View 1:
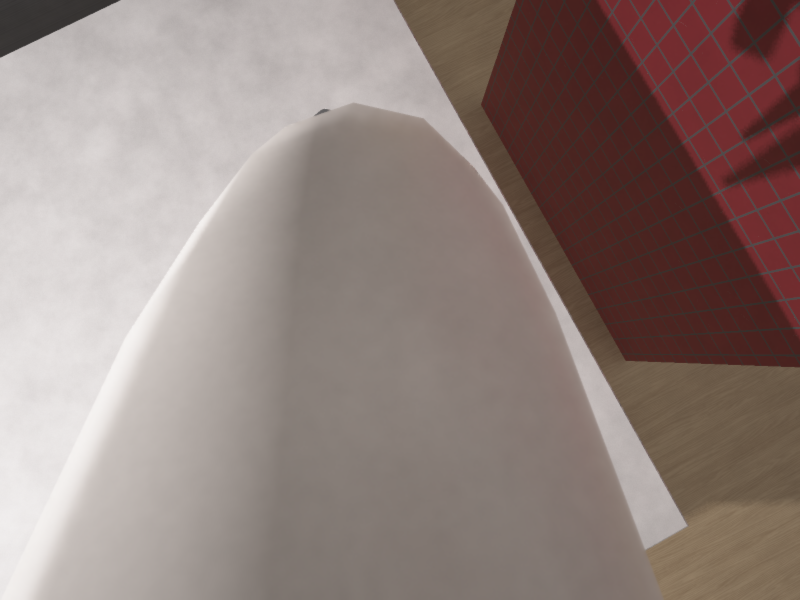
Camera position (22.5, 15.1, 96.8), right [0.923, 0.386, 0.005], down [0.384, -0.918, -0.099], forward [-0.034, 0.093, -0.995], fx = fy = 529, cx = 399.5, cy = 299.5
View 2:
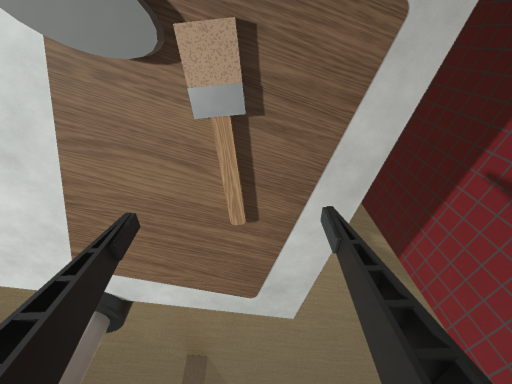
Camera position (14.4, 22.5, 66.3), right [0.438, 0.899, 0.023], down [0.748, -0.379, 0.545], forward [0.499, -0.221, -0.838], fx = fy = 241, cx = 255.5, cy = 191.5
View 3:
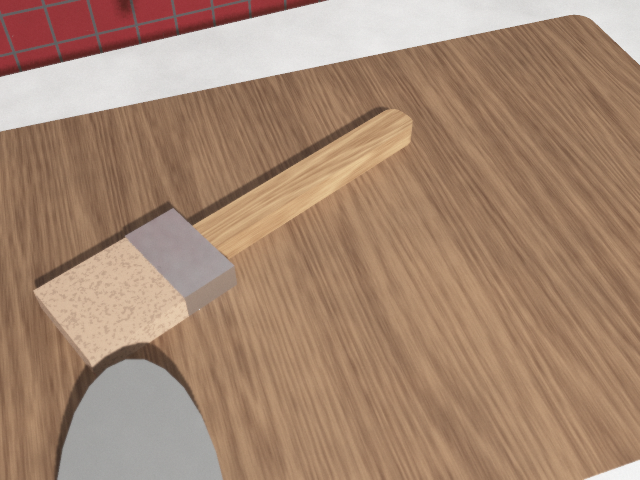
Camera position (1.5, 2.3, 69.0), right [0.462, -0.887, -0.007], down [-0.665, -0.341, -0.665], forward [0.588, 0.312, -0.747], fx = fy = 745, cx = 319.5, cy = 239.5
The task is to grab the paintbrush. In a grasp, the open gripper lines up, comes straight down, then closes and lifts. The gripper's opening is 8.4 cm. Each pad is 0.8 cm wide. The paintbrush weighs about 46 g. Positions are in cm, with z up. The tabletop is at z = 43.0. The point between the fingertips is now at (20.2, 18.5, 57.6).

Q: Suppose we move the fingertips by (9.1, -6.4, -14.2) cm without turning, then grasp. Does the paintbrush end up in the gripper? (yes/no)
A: yes

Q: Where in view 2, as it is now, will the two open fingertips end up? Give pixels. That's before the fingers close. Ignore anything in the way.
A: (193, 214) and (263, 212)

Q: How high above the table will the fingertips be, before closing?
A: 0.4 cm
